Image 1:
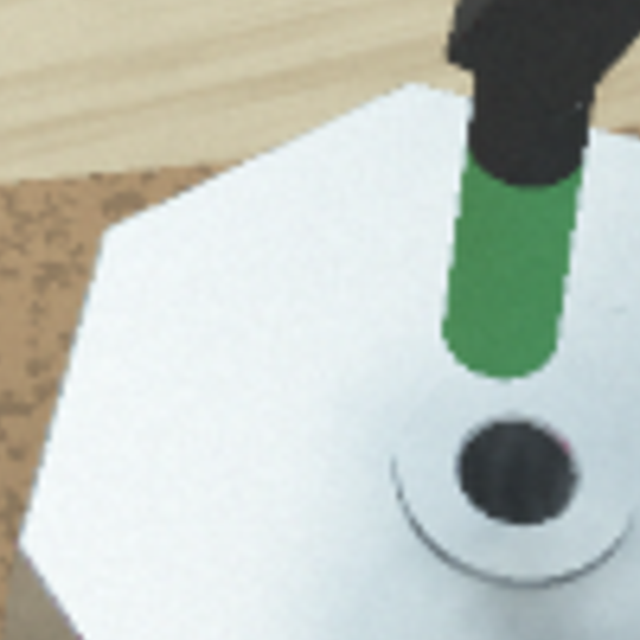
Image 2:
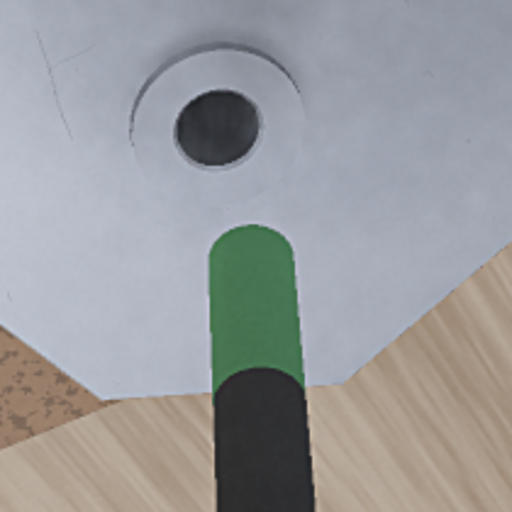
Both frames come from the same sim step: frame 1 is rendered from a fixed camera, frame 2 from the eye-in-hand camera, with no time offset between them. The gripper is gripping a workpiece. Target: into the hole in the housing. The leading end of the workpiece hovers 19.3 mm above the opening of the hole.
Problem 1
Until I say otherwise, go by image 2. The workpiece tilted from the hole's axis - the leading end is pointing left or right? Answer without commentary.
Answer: Right
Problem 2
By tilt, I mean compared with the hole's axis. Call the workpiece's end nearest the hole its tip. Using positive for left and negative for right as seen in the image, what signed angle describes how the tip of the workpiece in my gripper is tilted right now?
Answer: -8°
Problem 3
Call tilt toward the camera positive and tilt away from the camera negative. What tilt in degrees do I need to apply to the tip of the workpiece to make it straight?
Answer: -2°
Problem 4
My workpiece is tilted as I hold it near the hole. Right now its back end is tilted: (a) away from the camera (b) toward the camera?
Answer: a
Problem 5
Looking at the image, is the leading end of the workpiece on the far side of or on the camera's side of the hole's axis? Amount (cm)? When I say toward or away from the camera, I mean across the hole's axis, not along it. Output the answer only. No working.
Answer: 0.39 cm to the far side
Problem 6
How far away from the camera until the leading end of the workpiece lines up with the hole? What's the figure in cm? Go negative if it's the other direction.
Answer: -0.39
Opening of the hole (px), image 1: (517, 469)
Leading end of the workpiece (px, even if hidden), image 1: (498, 341)
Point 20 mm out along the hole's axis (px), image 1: (551, 343)
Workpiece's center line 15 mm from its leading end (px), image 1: (515, 218)
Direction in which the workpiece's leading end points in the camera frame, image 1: [0.00, 0.71, 0.70]
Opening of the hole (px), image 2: (218, 130)
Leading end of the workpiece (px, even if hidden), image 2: (250, 254)
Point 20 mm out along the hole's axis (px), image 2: (247, 225)
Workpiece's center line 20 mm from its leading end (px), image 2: (258, 376)
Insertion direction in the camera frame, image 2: [-0.13, -0.63, 0.77]
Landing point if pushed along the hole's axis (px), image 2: (222, 162)
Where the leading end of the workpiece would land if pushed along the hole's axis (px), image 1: (467, 463)
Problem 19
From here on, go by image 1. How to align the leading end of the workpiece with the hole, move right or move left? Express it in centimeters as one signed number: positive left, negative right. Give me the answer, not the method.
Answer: -0.39
